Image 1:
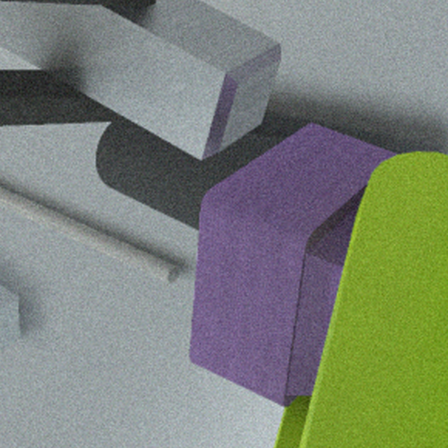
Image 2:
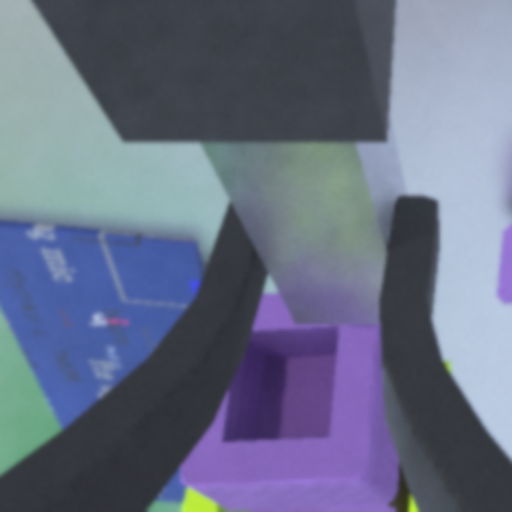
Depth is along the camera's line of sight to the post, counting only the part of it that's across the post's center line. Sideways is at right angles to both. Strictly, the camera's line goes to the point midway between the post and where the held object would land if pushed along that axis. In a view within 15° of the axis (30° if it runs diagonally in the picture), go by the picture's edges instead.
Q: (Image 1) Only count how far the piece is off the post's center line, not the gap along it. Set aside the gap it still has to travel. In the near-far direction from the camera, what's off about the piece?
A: It's too near the camera.
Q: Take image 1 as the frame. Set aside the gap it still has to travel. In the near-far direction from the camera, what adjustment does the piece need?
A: Move it farther from the camera.
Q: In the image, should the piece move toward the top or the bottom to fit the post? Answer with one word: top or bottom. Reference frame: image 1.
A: top
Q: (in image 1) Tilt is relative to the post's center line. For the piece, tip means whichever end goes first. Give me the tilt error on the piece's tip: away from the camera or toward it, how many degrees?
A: Away from the camera, 9°
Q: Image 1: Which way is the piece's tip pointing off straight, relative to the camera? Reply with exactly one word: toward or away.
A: away
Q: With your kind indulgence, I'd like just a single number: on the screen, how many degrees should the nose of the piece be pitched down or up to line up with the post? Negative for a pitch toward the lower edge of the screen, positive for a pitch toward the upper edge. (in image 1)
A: +7°
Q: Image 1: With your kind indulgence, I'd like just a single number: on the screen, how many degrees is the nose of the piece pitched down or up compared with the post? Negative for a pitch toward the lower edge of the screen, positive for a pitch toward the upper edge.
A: -7°
